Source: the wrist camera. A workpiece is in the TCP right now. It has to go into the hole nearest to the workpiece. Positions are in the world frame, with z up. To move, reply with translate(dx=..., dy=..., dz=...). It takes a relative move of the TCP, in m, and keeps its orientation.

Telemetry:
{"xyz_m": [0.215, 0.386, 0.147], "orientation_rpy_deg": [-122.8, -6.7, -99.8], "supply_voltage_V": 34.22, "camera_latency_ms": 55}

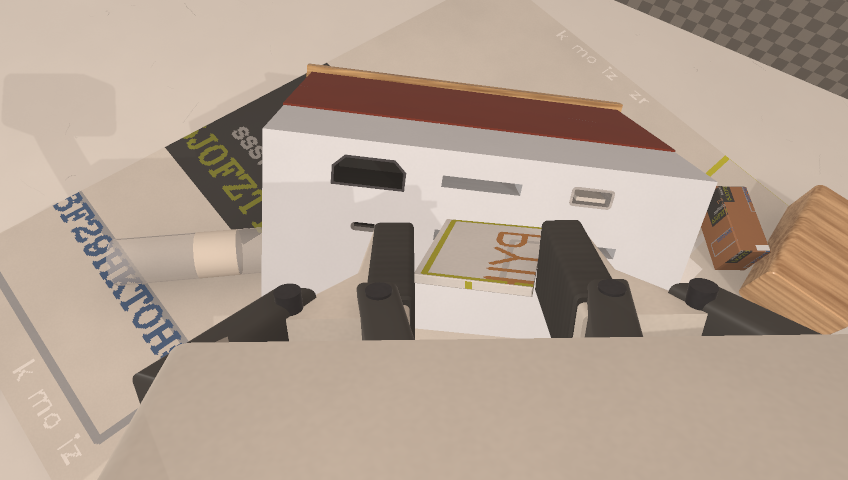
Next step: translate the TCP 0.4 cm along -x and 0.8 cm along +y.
translate(dx=-0.004, dy=0.008, dz=0.000)
